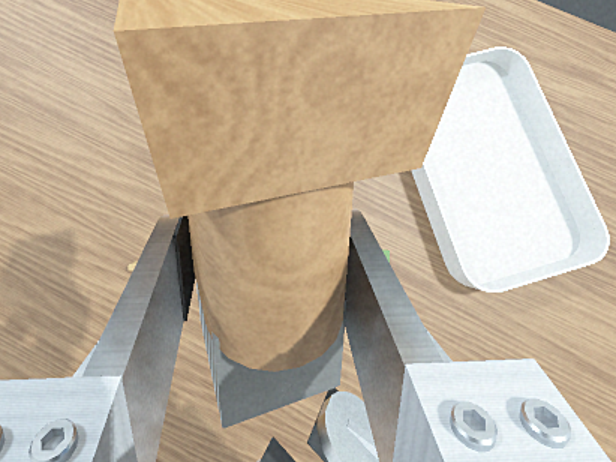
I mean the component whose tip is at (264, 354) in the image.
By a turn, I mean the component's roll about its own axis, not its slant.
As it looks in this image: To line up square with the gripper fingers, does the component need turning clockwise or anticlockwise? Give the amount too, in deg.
17° clockwise
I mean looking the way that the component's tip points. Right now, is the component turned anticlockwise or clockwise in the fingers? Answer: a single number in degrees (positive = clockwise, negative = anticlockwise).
-17
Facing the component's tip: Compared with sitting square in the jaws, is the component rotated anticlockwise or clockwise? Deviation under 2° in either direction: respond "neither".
Clockwise
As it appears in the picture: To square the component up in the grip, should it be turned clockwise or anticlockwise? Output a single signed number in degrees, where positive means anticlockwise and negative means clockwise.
-17
